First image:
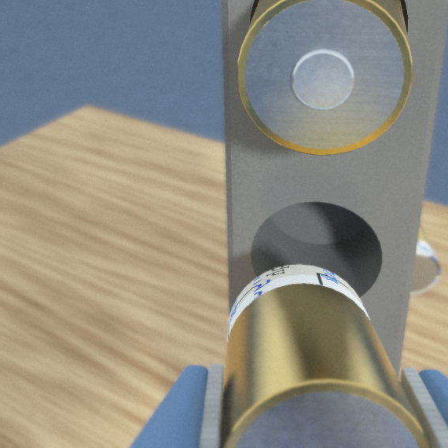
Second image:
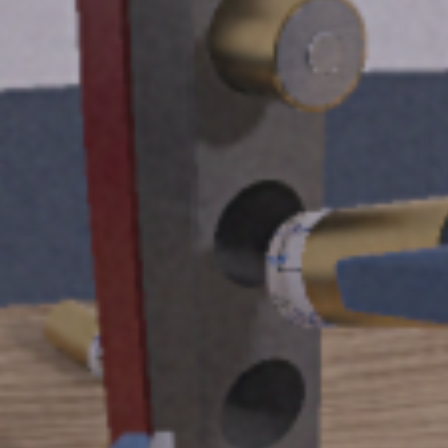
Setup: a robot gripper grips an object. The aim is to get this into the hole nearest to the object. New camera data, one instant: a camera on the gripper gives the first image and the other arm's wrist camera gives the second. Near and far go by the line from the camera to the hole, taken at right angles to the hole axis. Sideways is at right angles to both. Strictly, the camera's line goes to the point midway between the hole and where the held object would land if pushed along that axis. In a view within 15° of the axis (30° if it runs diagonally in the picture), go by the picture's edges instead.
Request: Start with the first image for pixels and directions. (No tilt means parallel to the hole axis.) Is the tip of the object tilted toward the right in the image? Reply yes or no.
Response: no

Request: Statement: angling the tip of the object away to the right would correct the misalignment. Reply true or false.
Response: true

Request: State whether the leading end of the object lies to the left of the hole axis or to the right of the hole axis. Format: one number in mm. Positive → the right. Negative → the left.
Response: -2.3

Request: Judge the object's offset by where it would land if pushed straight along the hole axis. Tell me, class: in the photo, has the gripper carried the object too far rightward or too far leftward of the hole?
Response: It has carried it too far leftward.

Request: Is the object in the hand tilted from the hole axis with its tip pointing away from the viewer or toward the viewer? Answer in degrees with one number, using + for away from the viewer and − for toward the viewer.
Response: 20

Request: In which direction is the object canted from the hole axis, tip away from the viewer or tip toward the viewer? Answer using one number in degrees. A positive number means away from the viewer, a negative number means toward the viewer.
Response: 20

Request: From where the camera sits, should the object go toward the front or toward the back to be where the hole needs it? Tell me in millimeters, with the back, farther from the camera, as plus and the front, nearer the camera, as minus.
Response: -0.9 mm

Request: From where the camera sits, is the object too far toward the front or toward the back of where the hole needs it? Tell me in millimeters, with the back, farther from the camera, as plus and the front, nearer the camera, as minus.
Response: +0.9 mm
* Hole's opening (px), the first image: [315, 258]
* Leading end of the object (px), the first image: [297, 331]
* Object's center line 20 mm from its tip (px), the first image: [306, 376]
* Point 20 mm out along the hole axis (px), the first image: [311, 318]
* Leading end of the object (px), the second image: [310, 270]
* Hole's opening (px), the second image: [261, 234]
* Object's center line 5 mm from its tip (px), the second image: [324, 269]
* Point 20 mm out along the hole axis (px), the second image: [310, 259]
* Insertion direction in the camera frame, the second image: [-0.59, -0.30, 0.75]
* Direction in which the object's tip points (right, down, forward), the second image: [-0.64, 0.05, 0.76]
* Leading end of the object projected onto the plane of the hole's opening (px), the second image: [253, 239]
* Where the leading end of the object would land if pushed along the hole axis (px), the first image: [304, 260]

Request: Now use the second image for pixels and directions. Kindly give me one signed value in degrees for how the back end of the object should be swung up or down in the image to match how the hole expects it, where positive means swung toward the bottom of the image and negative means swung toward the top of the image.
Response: +20°
